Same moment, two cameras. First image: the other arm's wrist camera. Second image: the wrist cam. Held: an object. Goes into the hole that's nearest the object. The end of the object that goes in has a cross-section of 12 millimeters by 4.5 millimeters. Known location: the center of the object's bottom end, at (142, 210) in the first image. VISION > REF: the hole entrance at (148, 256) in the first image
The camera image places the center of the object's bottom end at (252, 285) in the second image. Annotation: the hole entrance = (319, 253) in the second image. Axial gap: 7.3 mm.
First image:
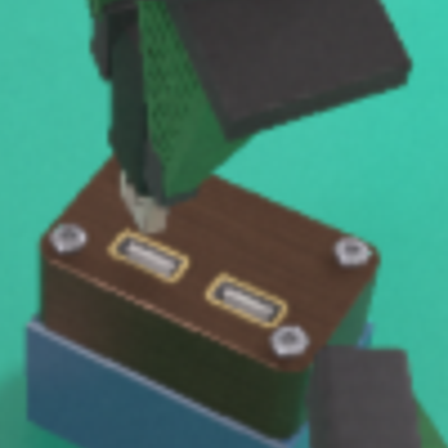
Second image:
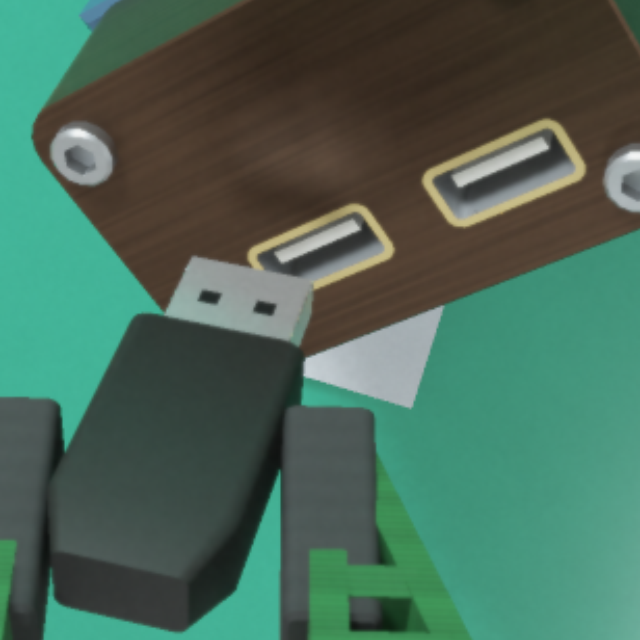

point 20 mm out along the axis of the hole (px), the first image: (154, 181)
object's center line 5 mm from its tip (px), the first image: (144, 191)
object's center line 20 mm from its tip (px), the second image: (193, 421)
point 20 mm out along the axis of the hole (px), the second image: (268, 382)
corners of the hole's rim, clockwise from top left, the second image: (253, 255), (358, 209), (387, 250), (283, 294)
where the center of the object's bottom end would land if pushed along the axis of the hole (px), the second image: (271, 240)
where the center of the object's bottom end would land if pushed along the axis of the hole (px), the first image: (140, 237)
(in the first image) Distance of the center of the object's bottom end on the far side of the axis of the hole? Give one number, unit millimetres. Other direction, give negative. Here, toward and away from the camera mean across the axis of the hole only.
4.6
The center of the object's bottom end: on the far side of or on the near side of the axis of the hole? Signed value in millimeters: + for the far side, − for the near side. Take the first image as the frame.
4.6
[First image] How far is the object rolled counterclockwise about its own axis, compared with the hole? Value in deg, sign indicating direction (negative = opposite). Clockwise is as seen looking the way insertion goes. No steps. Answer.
-38
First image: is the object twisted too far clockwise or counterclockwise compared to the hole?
clockwise
